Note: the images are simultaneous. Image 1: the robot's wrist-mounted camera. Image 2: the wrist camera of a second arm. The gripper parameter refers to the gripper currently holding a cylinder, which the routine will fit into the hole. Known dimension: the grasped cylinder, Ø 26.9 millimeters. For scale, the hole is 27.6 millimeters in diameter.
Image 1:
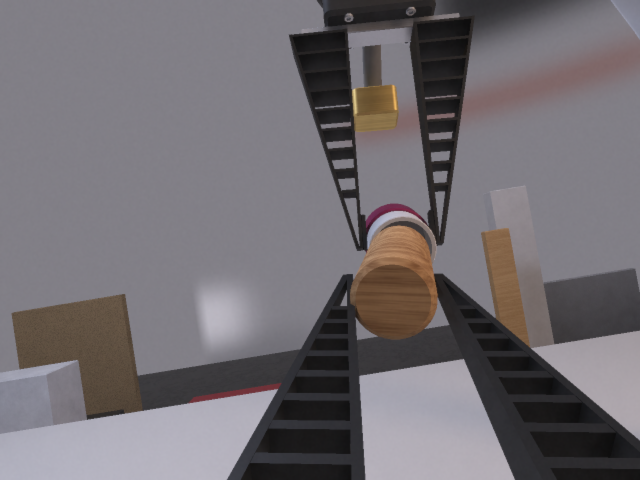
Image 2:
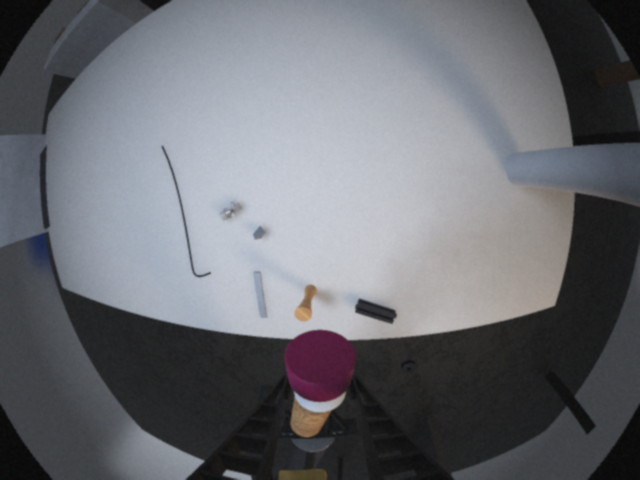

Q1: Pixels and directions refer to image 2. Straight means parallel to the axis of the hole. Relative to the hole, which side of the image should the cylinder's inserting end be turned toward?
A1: Left

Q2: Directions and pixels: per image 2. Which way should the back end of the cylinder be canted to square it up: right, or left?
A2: It should be canted right.

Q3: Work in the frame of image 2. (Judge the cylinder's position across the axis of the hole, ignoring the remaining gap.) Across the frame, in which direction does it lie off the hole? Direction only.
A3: left

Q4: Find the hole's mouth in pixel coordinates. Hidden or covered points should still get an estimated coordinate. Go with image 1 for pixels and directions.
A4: (402,249)

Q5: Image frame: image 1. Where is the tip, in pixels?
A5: (398,254)

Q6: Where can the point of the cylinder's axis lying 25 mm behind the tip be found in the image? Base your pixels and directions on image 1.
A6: (397,268)

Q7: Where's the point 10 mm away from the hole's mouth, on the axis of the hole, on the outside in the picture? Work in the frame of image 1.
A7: (405,254)

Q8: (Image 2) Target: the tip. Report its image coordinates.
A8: (315,396)

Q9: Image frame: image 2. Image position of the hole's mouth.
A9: (320,390)

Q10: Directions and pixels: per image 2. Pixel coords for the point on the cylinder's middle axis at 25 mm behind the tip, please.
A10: (311,409)

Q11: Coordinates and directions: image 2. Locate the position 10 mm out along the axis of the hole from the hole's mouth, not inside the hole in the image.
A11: (320,396)

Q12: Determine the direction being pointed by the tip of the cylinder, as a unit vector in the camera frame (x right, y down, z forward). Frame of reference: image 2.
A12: [0.14, -0.90, -0.42]

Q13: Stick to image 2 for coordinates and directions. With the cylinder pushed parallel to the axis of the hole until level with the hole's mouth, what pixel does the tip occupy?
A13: (315,390)

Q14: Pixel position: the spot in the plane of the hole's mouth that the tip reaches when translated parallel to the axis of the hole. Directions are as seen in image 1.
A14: (396,249)
